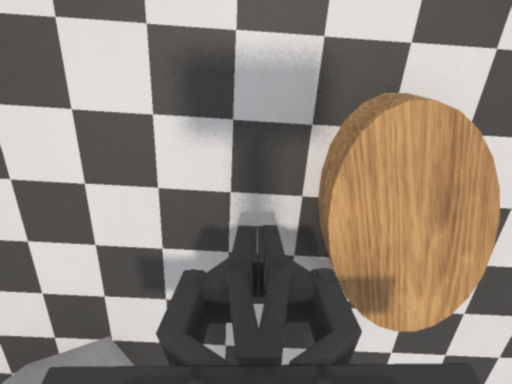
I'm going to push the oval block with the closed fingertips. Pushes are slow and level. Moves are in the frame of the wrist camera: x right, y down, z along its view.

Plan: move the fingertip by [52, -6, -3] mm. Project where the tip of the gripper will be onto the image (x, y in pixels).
[379, 231]

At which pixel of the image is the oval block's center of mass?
[401, 222]

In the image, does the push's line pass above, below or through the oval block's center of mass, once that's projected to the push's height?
Through it

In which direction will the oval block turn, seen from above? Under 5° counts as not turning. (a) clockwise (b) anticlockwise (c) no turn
c

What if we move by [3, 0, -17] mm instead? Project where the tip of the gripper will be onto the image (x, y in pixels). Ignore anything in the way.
[265, 251]

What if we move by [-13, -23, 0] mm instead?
[227, 190]

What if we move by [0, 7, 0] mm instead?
[257, 260]
